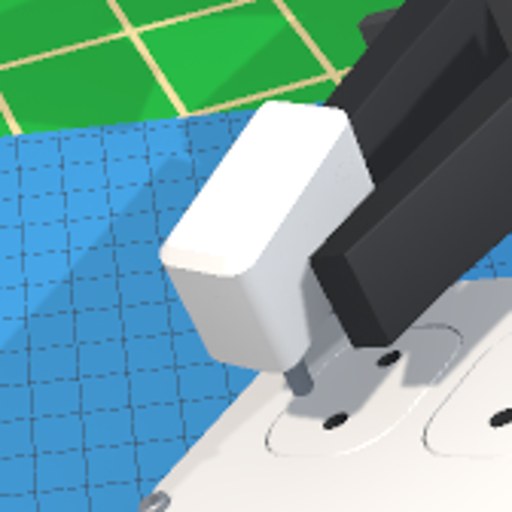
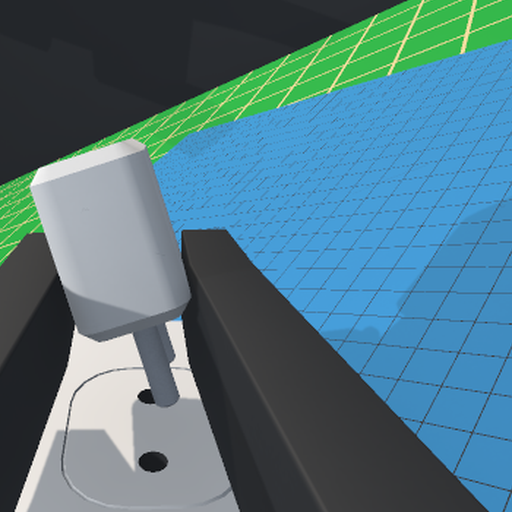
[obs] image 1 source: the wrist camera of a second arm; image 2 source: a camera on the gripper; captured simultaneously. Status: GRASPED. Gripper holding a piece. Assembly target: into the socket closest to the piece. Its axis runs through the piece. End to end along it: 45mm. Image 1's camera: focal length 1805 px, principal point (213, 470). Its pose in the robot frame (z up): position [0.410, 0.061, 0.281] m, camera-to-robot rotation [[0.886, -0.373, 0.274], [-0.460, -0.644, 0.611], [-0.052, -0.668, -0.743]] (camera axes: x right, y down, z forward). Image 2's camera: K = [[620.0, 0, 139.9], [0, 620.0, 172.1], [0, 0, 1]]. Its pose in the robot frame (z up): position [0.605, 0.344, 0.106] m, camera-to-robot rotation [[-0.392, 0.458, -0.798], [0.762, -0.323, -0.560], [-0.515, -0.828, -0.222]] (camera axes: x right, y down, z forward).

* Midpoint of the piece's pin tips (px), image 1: (327, 351)
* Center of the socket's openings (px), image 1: (362, 389)
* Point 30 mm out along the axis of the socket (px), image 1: (292, 256)
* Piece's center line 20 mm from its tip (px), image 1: (295, 277)
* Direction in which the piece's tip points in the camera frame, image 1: [0.34, 0.61, 0.72]
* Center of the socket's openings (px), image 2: (151, 426)
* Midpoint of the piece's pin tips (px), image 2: (167, 380)
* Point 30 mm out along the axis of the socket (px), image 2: (149, 280)
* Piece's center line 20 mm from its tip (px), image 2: (134, 279)
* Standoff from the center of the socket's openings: 9.5 mm
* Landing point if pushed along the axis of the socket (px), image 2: (167, 424)
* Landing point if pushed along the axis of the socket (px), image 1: (349, 391)
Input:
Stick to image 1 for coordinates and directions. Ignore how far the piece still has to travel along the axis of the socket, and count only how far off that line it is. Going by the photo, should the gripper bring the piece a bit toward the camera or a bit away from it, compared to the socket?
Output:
A bit toward the camera, 1.9 mm.
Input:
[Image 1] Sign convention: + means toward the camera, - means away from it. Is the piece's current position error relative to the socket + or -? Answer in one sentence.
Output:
The error is -.
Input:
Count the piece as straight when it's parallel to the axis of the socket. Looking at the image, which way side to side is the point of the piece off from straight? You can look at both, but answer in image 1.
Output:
Left
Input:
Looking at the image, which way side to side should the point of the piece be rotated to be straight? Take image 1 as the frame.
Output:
Right
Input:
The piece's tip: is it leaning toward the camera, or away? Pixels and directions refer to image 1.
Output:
away
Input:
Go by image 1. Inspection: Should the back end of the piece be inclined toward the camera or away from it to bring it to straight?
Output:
The back end should be inclined 20° away from the camera.
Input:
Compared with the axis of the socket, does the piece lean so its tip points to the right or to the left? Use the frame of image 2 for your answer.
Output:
Right
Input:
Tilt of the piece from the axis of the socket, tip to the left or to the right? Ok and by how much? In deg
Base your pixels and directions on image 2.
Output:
17 deg right
